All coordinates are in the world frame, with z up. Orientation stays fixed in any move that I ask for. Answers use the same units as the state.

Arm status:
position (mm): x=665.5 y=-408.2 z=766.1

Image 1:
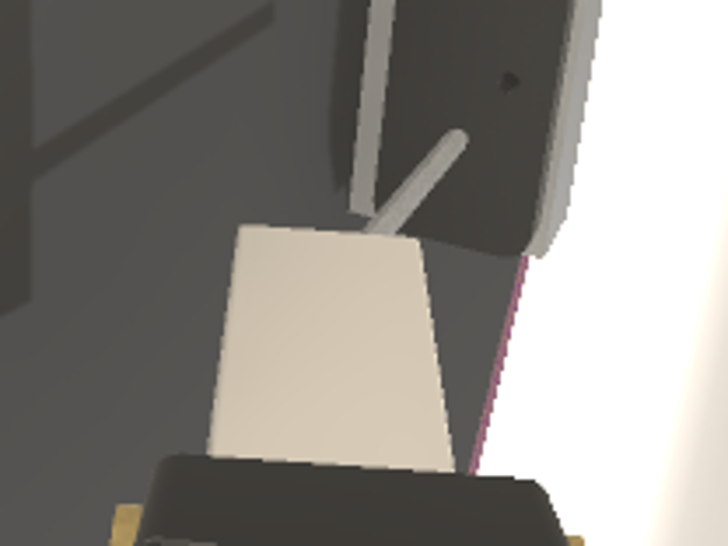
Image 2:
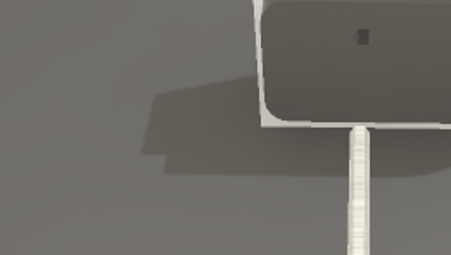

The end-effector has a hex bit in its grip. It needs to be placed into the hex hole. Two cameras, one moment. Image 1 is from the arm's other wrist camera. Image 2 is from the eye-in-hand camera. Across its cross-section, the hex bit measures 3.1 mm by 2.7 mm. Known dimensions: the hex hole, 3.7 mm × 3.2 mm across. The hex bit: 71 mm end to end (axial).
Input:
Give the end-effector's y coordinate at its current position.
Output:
-408.2 mm

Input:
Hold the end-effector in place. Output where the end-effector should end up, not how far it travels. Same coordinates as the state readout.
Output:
x=665.5 y=-408.2 z=766.1
